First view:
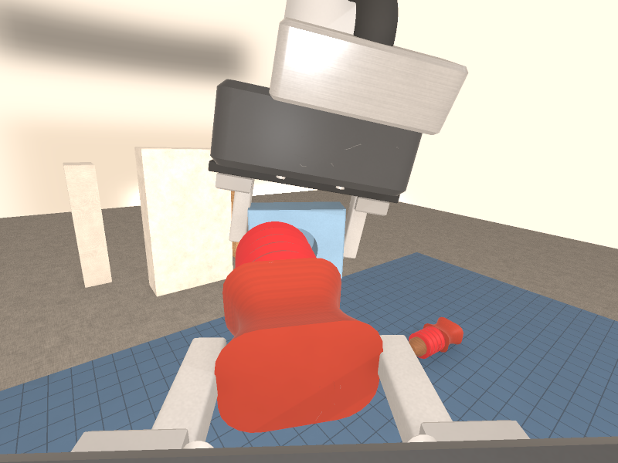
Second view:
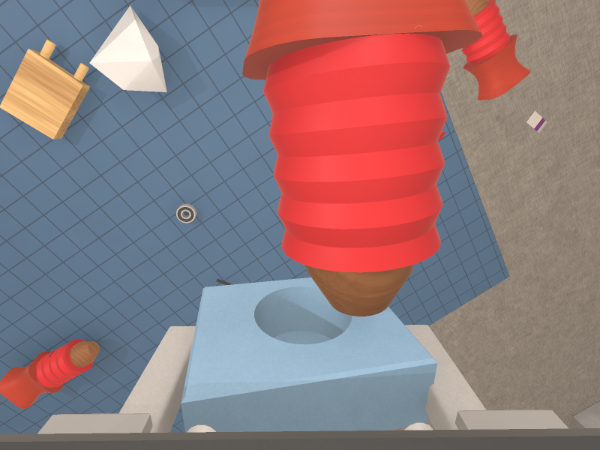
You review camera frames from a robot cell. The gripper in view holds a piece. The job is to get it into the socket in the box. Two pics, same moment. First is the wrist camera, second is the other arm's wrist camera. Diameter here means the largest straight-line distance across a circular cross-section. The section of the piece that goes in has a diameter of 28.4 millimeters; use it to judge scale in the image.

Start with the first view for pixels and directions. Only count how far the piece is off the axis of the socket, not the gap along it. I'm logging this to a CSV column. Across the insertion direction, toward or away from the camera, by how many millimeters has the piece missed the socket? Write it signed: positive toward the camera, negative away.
9
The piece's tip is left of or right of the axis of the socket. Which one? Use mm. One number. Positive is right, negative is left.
-14
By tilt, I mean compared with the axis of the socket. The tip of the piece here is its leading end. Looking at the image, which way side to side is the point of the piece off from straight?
Left
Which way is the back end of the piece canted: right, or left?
It's canted right.
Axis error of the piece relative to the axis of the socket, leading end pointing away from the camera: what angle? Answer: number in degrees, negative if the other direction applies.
-2
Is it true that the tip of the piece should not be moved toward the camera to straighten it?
Yes
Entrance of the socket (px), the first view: (294, 250)
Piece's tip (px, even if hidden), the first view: (270, 243)
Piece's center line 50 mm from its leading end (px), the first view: (280, 287)
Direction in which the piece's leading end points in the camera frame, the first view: [-0.18, -0.34, 0.92]
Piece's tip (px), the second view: (358, 298)
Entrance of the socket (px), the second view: (302, 310)
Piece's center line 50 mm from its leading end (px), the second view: (352, 112)
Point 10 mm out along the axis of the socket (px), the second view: (303, 282)
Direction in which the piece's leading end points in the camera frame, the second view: [0.10, 0.95, 0.30]
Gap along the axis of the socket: 7 mm
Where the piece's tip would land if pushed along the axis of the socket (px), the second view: (357, 321)
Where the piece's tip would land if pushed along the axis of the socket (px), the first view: (270, 239)
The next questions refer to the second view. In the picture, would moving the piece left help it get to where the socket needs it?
Yes
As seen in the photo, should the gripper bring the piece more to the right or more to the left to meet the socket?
It should bring it more to the left.
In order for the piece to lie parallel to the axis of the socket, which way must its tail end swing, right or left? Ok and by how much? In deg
Right, 6°
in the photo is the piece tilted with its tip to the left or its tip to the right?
right
